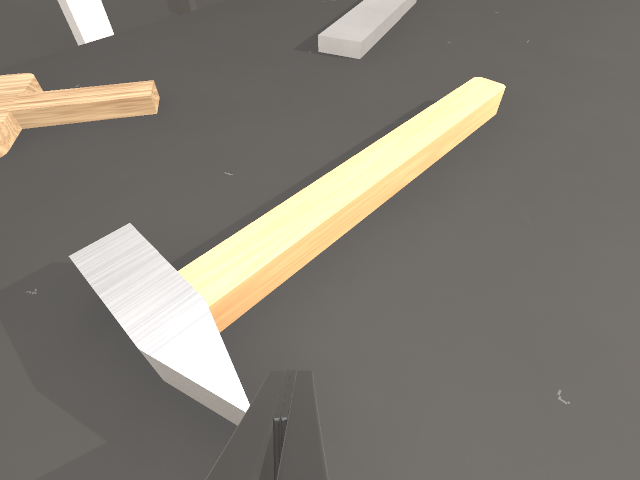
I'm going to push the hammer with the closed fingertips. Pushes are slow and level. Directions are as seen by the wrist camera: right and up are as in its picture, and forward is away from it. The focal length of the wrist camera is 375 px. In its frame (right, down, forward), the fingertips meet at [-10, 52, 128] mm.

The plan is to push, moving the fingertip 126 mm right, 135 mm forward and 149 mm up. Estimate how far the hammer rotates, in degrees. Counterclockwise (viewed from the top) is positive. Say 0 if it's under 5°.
0

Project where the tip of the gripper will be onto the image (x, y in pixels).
[485, 101]
